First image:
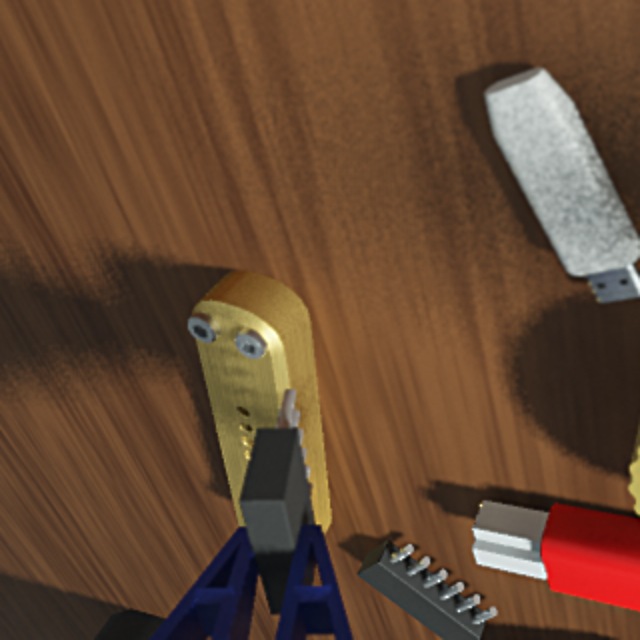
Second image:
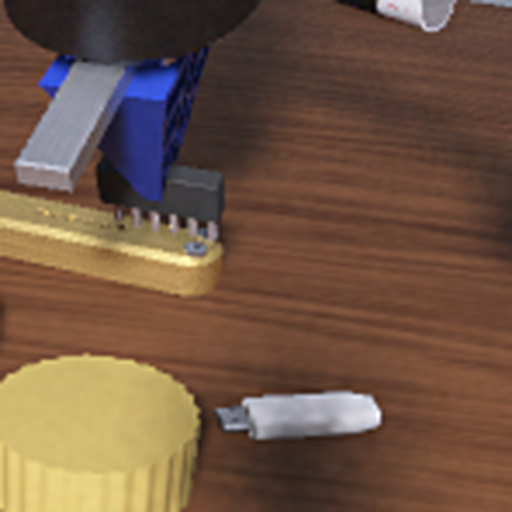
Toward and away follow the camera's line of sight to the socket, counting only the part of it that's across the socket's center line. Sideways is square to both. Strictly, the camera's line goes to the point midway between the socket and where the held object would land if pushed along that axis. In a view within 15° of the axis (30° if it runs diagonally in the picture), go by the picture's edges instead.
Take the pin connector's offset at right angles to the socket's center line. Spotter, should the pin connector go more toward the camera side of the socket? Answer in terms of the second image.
No
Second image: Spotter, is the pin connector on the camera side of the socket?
Yes
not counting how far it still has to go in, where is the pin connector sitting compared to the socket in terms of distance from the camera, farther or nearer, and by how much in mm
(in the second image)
nearer, 34 mm
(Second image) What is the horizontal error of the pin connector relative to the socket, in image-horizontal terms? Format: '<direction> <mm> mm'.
right 23 mm
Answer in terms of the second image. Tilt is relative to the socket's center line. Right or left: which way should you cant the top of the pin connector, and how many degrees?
Right, 8.1 degrees
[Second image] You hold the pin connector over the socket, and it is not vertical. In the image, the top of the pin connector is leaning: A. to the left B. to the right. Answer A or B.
A
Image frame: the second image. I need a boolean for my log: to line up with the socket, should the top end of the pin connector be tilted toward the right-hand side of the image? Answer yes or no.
yes
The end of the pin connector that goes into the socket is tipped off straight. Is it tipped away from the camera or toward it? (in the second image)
away
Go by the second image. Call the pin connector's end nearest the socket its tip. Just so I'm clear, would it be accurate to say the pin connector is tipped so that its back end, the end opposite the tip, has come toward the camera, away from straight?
Yes
